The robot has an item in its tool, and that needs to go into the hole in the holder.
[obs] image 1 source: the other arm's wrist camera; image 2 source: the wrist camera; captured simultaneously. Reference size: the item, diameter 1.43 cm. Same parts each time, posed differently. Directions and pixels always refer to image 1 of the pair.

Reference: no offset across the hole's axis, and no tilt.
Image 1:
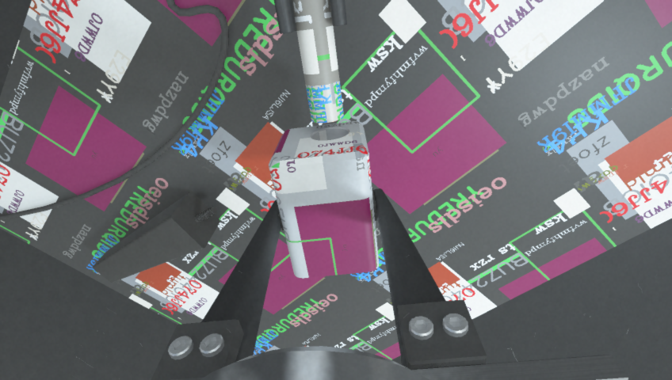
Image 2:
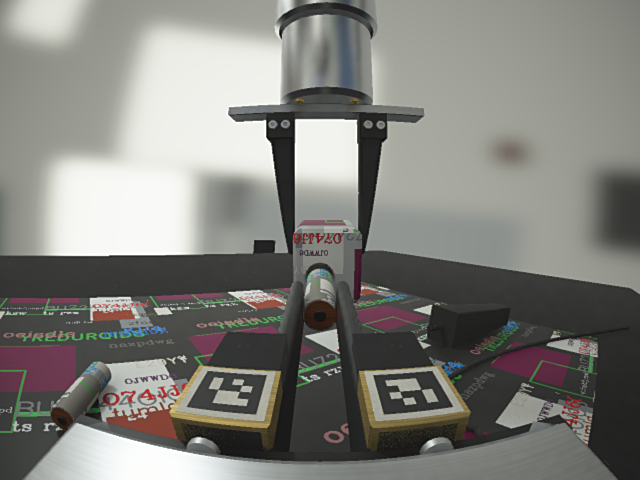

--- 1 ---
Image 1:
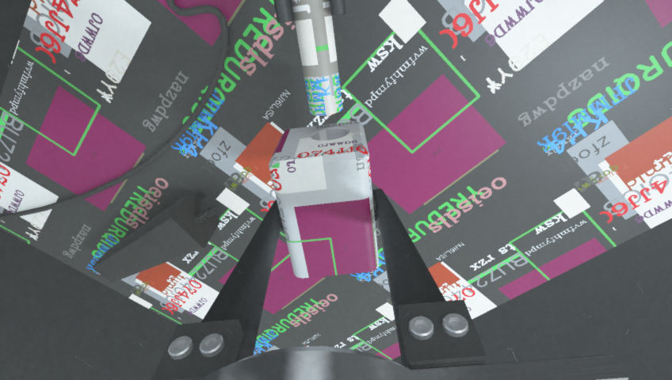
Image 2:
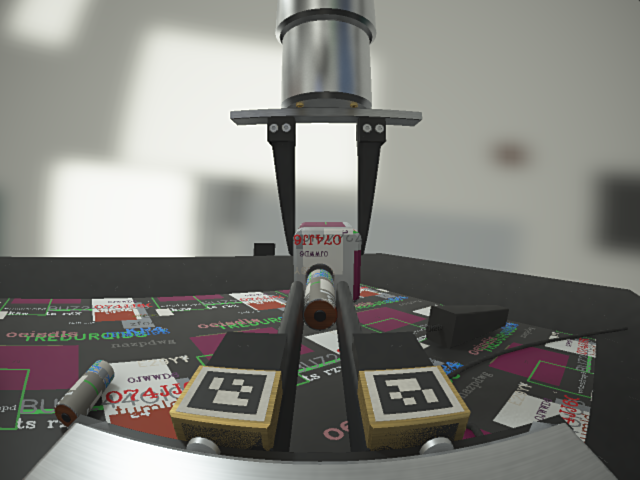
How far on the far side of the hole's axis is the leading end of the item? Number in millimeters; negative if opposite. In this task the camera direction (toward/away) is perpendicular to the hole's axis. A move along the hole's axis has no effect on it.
-1
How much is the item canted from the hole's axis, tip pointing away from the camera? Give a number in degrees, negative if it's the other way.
0

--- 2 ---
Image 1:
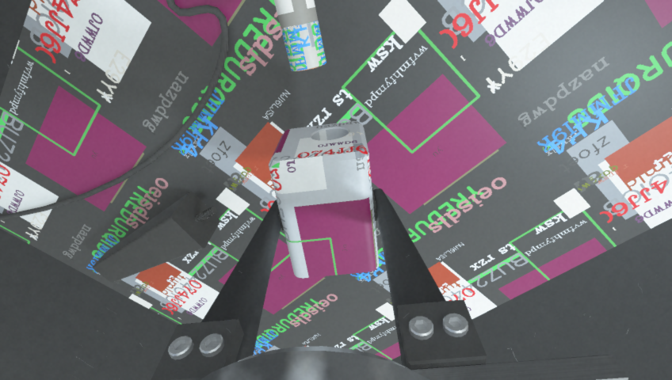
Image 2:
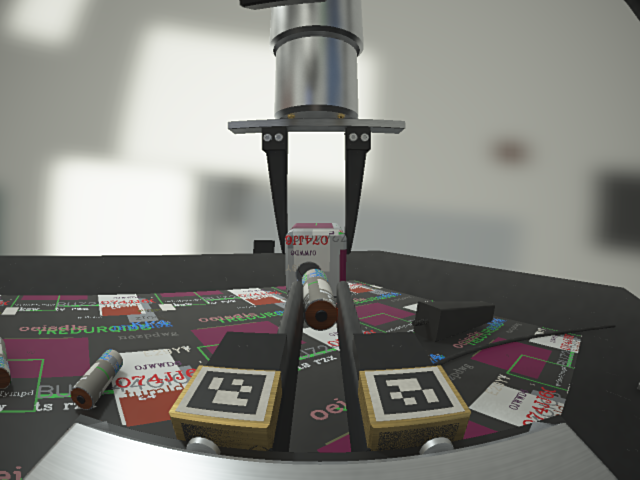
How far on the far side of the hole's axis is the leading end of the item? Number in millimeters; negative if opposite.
-4
